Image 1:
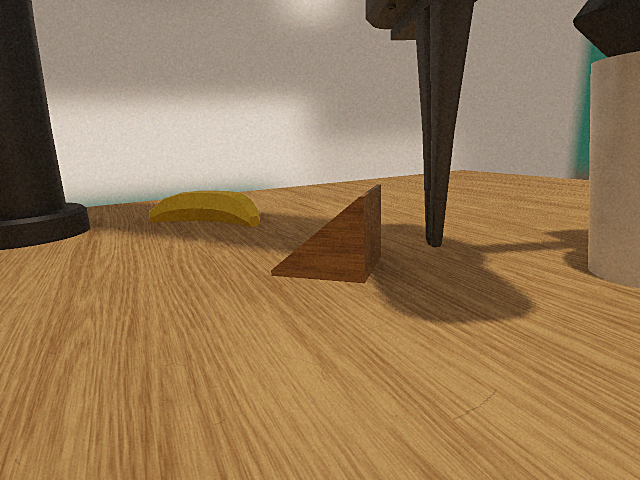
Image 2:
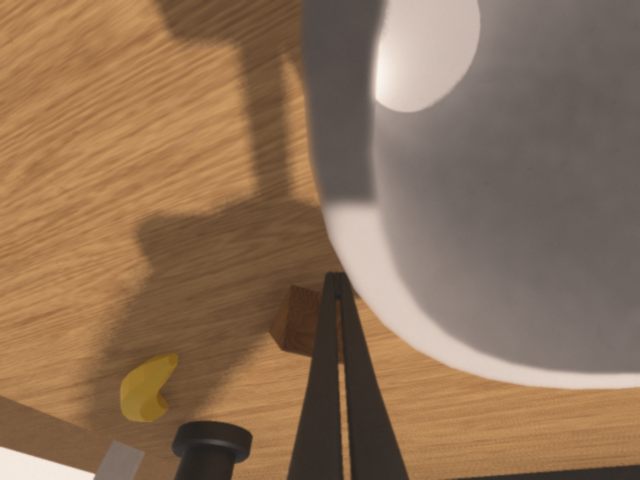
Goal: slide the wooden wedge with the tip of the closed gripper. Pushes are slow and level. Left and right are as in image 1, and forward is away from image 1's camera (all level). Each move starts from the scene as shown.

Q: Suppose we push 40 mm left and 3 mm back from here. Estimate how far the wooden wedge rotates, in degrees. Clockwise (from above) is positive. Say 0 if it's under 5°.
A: 9

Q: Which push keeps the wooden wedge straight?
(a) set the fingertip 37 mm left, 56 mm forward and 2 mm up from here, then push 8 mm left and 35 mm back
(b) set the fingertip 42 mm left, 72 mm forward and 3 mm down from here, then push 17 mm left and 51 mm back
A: (a)

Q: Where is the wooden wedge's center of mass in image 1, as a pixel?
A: [340, 240]

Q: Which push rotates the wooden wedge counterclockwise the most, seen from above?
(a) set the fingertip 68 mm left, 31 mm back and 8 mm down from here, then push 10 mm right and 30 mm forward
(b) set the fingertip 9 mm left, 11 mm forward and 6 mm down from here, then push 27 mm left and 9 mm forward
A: (b)

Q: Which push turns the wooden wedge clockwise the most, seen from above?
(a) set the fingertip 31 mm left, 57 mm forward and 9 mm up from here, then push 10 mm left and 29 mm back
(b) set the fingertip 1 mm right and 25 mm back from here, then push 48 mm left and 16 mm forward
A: (b)

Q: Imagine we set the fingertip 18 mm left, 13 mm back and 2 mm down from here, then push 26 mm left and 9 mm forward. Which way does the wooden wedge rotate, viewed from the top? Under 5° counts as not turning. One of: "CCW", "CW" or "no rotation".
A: CW
